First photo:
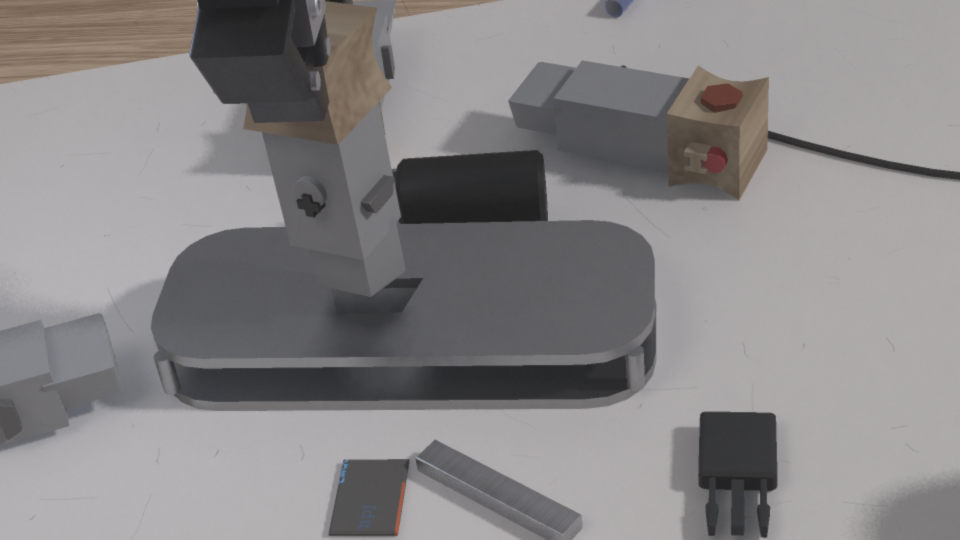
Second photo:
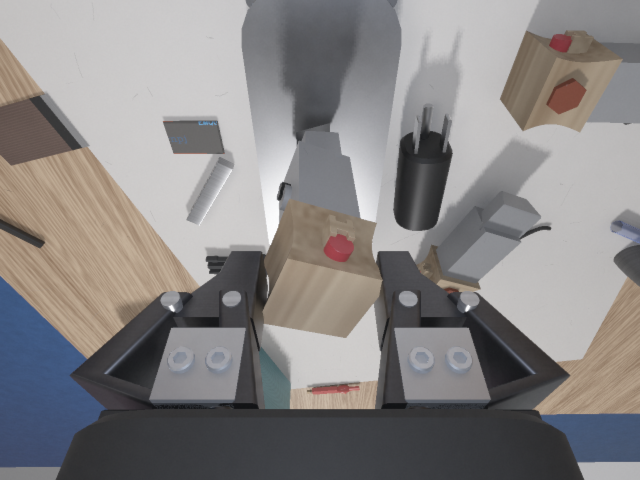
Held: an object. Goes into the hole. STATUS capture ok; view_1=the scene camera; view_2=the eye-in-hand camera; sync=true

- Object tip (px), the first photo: [356, 278]
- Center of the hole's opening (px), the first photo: [372, 295]
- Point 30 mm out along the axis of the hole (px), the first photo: [357, 213]
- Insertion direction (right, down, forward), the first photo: [0.10, 0.77, 0.63]
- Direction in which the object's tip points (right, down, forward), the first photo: [0.13, 0.79, 0.59]
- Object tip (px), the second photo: [312, 151]
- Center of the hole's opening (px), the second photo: [313, 151]
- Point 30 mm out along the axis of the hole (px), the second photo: [312, 192]
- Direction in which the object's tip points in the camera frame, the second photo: [-0.04, -0.70, 0.72]
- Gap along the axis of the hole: 7 mm
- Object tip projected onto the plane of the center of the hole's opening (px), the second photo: [313, 143]
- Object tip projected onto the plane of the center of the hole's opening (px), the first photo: [359, 295]

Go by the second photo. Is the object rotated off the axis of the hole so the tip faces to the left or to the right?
Left

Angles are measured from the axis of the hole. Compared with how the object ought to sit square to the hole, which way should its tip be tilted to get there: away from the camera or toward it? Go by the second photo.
Toward it

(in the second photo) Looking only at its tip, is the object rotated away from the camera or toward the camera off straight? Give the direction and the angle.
Away from the camera, 2°

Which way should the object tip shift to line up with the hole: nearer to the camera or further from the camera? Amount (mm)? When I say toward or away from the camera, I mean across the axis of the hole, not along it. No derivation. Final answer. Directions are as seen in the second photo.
Further, 4 mm

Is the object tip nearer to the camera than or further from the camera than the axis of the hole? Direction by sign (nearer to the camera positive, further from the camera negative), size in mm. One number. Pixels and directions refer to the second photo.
4

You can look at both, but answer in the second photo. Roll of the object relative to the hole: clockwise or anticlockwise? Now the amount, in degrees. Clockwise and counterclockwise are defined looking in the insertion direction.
Clockwise, 21°

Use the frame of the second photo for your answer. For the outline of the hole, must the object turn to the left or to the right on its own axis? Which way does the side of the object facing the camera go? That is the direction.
Left

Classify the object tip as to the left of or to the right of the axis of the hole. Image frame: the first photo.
Left

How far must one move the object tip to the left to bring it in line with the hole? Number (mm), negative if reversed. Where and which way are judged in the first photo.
-4

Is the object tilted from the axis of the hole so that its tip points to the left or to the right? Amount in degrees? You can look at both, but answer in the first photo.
Right, 1°
